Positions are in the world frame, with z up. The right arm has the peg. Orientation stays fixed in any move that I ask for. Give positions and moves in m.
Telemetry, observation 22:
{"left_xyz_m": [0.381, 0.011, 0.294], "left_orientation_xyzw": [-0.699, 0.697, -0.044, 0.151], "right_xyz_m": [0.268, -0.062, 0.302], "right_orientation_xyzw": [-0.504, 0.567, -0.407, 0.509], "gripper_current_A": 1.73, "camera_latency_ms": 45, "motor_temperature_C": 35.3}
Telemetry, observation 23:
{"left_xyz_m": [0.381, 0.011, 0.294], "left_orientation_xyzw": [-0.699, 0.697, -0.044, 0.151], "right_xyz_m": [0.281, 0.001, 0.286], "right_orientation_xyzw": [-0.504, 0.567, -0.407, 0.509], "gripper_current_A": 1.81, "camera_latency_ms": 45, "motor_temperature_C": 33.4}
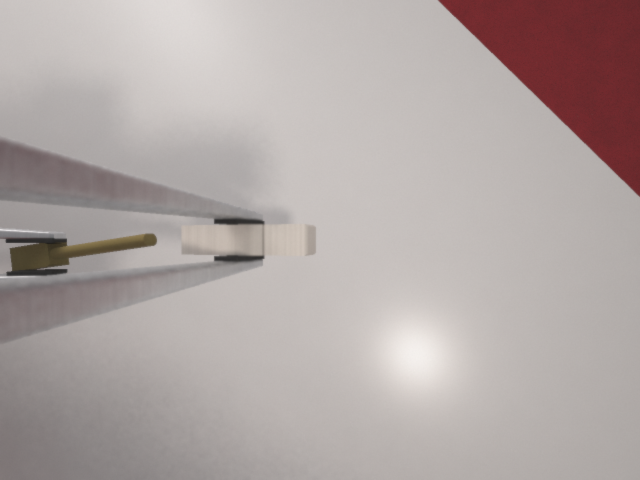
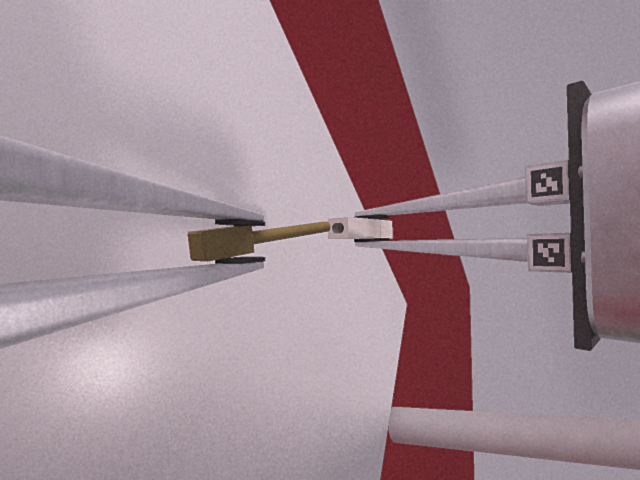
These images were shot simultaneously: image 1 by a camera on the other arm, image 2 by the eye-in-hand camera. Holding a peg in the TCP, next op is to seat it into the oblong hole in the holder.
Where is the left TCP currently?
[0.381, 0.011, 0.294]

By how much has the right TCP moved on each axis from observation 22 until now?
[0.013, 0.063, -0.016]
